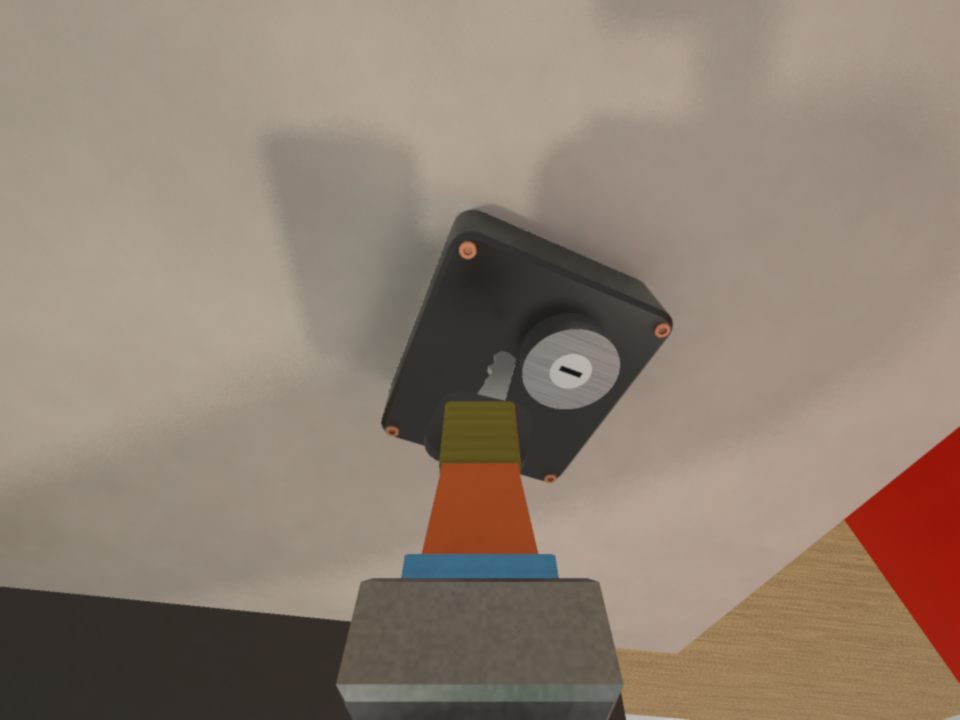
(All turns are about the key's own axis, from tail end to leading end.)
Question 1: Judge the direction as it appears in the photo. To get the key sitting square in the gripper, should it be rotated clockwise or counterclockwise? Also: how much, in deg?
7° counterclockwise

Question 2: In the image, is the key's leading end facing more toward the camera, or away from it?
Away

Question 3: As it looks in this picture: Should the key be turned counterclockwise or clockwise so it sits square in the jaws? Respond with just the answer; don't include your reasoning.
Counterclockwise
